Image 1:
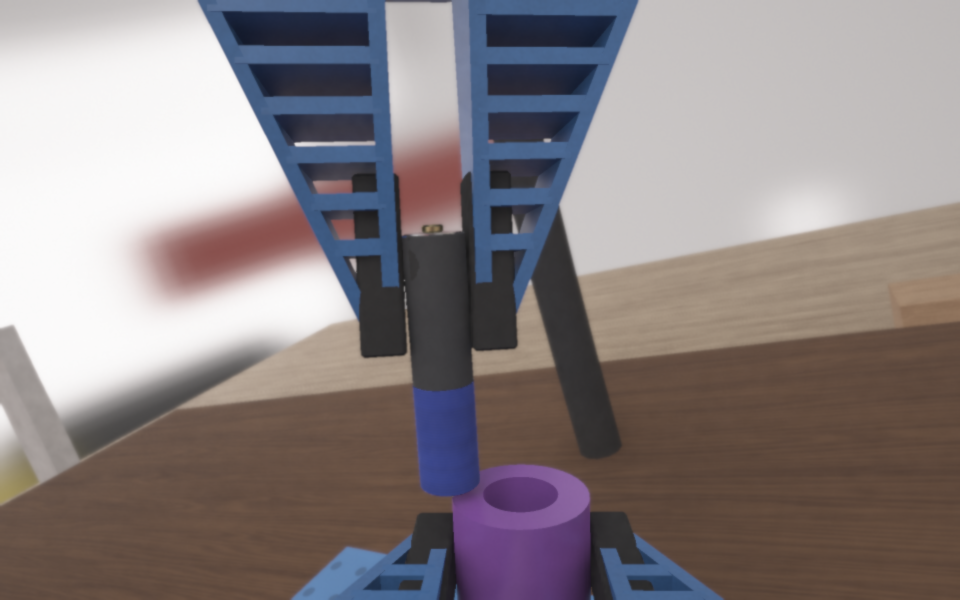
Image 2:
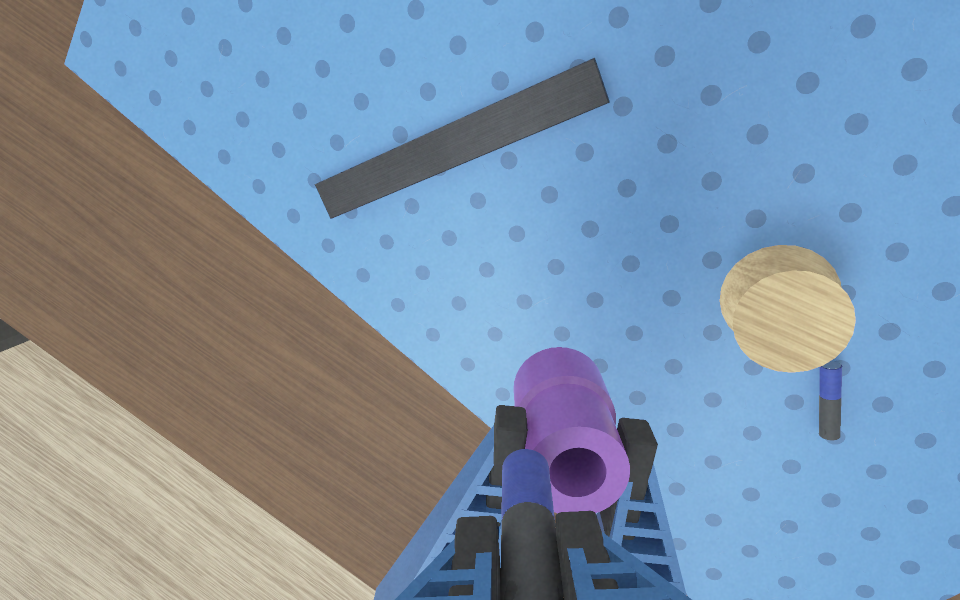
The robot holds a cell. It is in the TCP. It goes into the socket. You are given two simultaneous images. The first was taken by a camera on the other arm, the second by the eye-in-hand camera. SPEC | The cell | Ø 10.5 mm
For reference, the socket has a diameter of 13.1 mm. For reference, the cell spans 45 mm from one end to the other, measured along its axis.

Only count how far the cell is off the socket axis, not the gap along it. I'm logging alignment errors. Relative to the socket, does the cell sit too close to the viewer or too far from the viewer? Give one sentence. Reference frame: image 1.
It sits too far from the viewer.
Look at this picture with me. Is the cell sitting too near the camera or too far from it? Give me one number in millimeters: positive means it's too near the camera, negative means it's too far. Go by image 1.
-1.4 mm
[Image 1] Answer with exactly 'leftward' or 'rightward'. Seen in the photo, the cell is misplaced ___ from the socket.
leftward
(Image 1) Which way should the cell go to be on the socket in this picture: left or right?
right
